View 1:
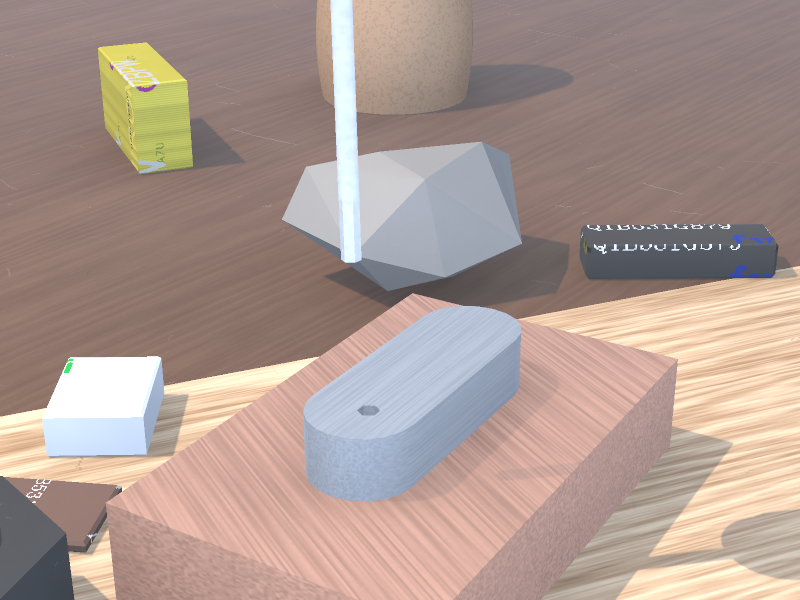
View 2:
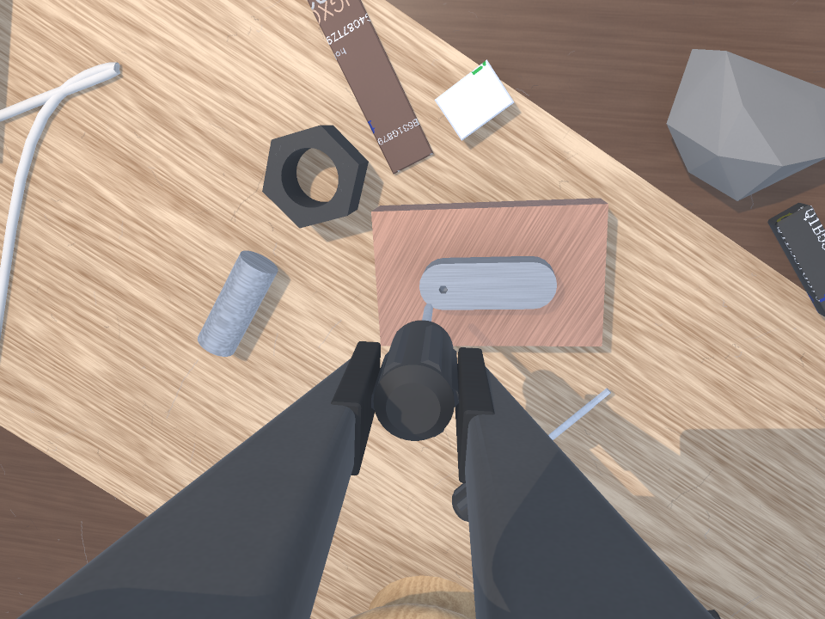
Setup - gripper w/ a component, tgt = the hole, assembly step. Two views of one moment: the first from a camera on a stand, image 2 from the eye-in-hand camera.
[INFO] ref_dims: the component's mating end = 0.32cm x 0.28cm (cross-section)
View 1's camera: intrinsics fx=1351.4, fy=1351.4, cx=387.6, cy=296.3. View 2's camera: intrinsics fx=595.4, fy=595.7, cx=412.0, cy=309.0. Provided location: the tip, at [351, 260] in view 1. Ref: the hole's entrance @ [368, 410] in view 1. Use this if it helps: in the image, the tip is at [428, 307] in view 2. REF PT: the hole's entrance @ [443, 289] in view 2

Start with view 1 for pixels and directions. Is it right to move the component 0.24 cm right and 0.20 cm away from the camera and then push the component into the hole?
Not yet. Swing the component's tail end 6° toward the camera, pivoting on its tip. Turn it 5° counterclockwise, as seen from its tail end. Then make that move, and push it straight in.
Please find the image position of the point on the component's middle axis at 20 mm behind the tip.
[346, 134]
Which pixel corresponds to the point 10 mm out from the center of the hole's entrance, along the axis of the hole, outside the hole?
[367, 356]
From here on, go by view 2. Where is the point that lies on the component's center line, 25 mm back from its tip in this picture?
[426, 324]
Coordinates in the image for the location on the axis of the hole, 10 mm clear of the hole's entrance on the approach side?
[441, 296]
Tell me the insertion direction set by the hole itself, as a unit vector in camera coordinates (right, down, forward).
[0.13, -0.30, 0.95]
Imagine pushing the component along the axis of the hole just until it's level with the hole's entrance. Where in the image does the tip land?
[436, 287]
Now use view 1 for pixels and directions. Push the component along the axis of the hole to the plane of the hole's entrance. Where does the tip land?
[354, 416]
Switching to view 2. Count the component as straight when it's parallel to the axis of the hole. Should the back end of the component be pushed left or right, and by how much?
Left, 3°
